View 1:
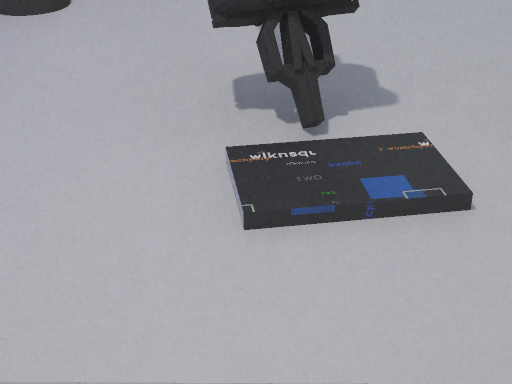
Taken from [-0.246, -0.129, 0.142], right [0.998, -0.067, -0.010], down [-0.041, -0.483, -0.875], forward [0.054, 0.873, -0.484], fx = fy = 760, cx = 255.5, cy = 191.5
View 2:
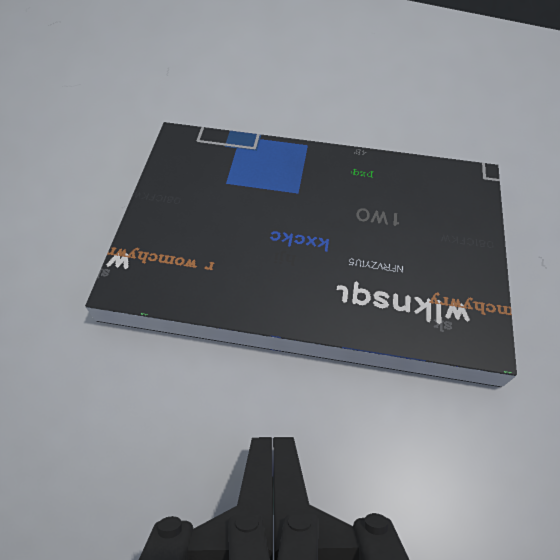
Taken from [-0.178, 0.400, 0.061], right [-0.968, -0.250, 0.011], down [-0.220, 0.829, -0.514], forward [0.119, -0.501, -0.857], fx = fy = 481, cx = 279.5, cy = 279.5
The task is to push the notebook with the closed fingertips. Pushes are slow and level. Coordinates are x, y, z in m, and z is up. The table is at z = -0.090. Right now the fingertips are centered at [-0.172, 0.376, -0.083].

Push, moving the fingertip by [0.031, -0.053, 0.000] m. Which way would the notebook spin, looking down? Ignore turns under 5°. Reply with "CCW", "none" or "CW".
CW
